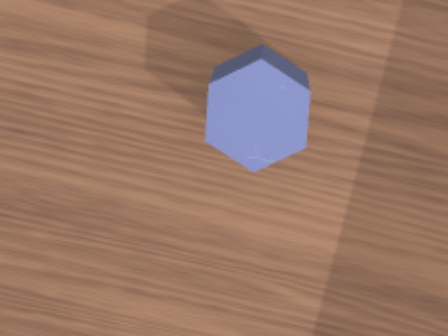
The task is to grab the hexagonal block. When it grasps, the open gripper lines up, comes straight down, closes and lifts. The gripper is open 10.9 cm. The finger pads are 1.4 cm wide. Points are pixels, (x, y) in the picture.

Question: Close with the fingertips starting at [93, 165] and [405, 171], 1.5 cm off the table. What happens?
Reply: It slips out as the fingers close.
